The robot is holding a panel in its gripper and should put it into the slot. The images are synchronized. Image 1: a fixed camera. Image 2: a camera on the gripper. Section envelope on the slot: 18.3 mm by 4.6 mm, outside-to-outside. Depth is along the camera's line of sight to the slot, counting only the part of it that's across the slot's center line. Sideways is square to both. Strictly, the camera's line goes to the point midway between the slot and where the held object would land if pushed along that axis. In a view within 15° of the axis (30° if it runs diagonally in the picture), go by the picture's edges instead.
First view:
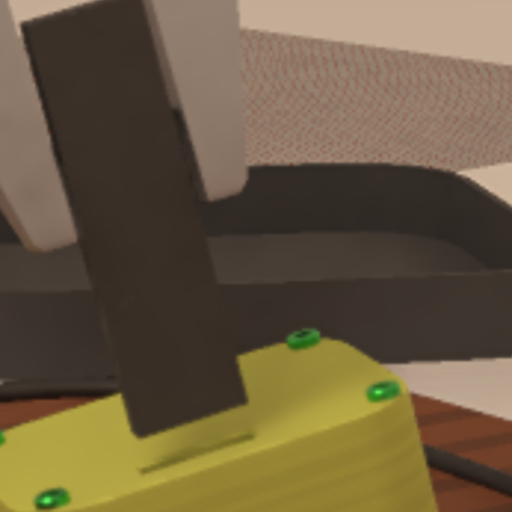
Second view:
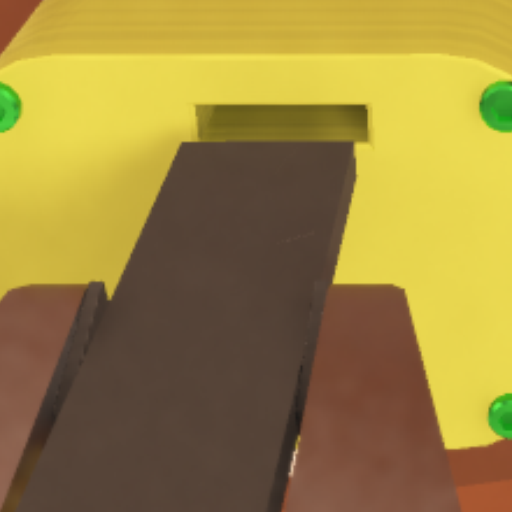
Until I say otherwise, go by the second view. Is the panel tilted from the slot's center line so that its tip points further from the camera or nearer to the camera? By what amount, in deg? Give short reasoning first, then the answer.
If it were straight, the panel would be seen about 28° from end-on
It's seen about 28° from end-on
Its rear end leans 28 - 28 = 0°
Answer: 0°
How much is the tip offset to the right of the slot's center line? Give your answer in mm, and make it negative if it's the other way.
0.0
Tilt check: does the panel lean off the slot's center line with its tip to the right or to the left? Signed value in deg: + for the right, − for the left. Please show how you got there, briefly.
Tip at [269, 158]
50 mm back along its center line: [175, 439]
If it were straight, that would be at [169, 443]
The difference has a component of 4.7 px to the right
At about 12.95 px/mm, that's 4.7 / 12.95 = 0.4 mm
Its rear end leans asin(0.4 / 50) = 0° that way
Answer: 0
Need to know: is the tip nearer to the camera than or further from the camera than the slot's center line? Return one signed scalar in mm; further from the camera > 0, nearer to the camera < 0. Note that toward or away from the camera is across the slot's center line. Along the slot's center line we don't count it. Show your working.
The second view: tip at [269, 158], slot at [281, 126]
The first view: tip at [190, 419], slot at [197, 451]
Let g be the gap along the axis, d the offset away from the second view's camera, and s the offset to the right in the second view
s ≈ 0.0 mm
In the second view it looks 3.5 mm out along the axis: 0.45 g + 0.89 d = 3.5
In the first view it looks 5.0 mm out along the axis: 0.95 g + 0.29 d + 0.05 s = 5.0
Solving: g = 4.8 mm, d = 1.5 mm
Answer: 1.5
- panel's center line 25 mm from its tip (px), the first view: [149, 266]
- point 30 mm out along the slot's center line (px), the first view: [149, 267]
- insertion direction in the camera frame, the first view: [0.19, 0.92, 0.33]
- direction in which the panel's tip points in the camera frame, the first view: [0.20, 0.92, 0.34]
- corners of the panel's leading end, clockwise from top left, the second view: [181, 140], [354, 139], [357, 175], [186, 177]
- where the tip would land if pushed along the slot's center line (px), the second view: [276, 138]
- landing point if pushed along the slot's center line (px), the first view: [198, 448]
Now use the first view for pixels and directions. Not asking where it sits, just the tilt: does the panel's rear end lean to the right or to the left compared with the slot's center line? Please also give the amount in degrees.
1° left
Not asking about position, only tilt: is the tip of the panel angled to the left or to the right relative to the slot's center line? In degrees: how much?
1° right
